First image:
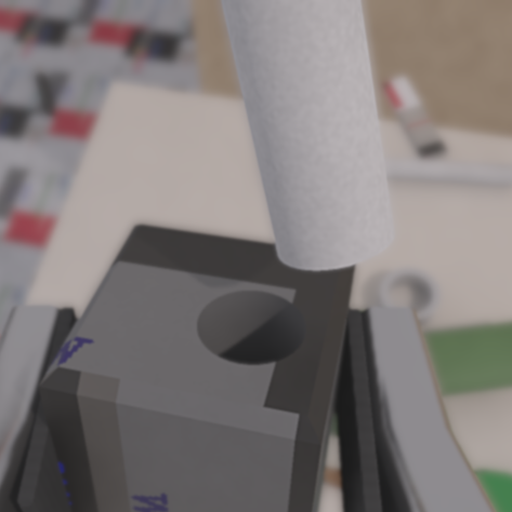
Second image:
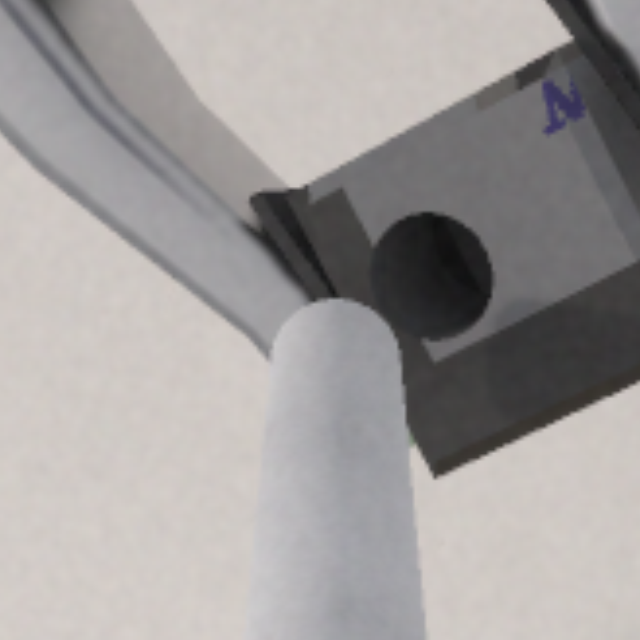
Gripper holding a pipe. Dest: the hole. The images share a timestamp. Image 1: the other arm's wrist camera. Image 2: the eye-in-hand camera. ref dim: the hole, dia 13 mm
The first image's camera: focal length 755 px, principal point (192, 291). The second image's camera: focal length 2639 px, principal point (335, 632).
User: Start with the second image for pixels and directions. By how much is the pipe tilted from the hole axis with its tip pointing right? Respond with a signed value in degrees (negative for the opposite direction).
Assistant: -19
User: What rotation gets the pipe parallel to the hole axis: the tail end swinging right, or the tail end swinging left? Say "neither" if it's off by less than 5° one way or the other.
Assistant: left
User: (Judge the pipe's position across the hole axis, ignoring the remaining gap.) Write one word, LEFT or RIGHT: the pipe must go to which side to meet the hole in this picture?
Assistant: RIGHT
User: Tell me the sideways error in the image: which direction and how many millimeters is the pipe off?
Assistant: Left, 6 mm
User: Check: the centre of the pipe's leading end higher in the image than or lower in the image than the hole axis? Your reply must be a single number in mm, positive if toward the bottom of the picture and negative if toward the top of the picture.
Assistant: 6
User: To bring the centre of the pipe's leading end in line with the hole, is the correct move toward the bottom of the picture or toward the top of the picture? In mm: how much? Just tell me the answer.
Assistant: up, 6 mm
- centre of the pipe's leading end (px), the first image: (335, 242)
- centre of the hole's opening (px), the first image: (251, 325)
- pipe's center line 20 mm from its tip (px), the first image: (301, 58)
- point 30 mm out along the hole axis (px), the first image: (259, 89)
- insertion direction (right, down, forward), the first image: [0.02, 0.76, 0.65]
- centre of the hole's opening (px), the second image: (430, 277)
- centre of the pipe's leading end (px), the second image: (335, 363)
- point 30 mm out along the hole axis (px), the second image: (334, 345)
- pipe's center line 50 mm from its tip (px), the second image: (335, 516)
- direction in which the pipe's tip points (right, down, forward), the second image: [0.00, -0.34, 0.94]
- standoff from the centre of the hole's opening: 12 mm
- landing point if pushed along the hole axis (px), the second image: (373, 335)
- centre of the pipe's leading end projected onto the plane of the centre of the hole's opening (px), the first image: (325, 323)
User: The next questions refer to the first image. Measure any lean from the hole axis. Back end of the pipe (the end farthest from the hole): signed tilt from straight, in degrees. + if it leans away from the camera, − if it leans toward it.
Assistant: 11°
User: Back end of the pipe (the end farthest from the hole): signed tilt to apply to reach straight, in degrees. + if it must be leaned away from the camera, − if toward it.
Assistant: -11°
